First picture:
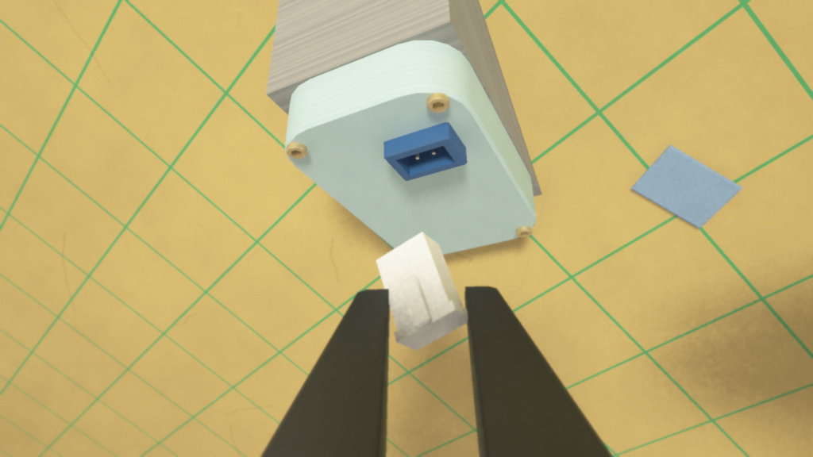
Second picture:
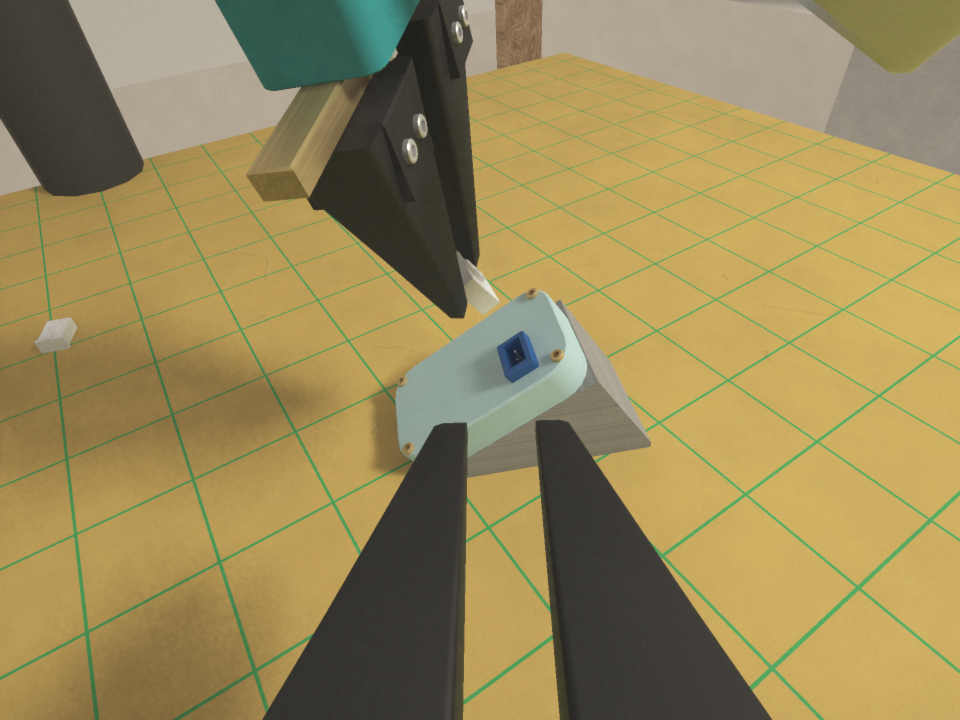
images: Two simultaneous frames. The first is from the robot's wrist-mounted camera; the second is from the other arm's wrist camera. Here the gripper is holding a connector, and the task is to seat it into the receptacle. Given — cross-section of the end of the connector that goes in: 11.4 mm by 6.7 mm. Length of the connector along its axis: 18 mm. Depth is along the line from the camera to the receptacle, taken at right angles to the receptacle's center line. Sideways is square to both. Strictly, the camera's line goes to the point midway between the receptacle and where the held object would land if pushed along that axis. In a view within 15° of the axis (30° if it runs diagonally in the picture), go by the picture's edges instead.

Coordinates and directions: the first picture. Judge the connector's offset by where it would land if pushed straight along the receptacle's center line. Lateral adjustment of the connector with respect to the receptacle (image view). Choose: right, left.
Right
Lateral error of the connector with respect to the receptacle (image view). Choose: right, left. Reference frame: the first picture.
Left
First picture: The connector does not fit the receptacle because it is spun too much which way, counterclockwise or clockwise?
counterclockwise
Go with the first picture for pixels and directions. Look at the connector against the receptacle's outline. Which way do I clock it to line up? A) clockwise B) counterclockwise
A
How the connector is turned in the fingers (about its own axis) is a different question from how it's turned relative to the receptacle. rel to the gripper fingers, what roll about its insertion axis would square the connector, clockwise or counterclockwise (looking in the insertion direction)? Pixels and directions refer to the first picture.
clockwise
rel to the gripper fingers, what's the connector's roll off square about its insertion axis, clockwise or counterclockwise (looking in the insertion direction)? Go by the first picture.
counterclockwise
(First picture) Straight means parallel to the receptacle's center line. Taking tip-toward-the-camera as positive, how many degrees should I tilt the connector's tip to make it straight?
8.1 degrees
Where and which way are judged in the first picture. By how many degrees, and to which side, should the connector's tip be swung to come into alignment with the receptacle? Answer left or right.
15.5 degrees, right
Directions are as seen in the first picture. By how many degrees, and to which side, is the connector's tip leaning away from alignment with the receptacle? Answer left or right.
15.5 degrees, left
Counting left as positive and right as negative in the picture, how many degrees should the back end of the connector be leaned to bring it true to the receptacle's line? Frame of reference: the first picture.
15.5°
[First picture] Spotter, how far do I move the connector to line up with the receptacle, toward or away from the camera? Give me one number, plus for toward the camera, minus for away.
-4.2 mm
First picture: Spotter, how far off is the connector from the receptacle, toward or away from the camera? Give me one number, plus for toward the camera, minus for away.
+4.2 mm
